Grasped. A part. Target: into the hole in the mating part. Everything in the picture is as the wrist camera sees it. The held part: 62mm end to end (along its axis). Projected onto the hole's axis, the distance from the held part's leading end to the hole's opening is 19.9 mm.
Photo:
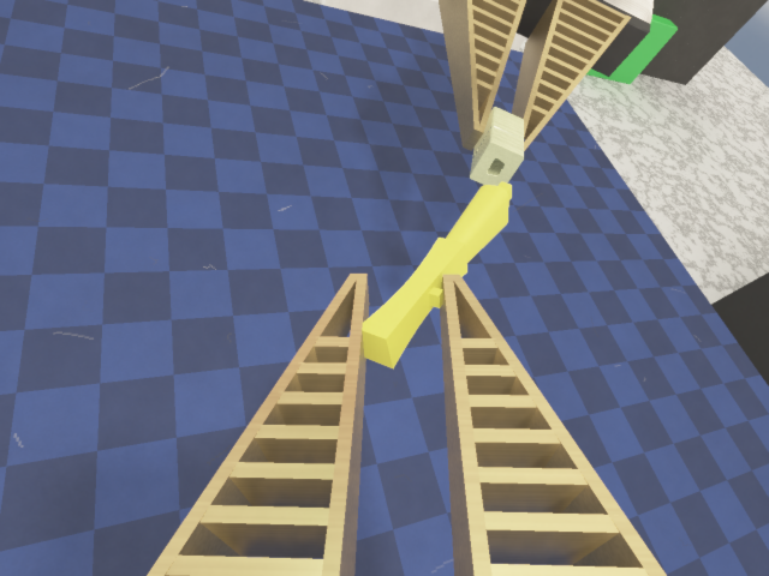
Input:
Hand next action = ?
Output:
Tilt the part's rear end 21 deg right and 5 deg away from the camera, pivoting on its tip. Roll it 31 deg clockwise, as seen from its rear end. Shift the part 3.2 mm left and 5.4 mm away from the camera. Then push it straight in.

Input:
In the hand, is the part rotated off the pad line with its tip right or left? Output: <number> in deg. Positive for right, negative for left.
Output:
32
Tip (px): (506, 190)
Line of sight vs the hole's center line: 32 deg
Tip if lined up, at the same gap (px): (492, 207)
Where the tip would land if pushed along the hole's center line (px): (508, 151)
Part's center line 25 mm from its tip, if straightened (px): (503, 254)
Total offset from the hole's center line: 6.3 mm
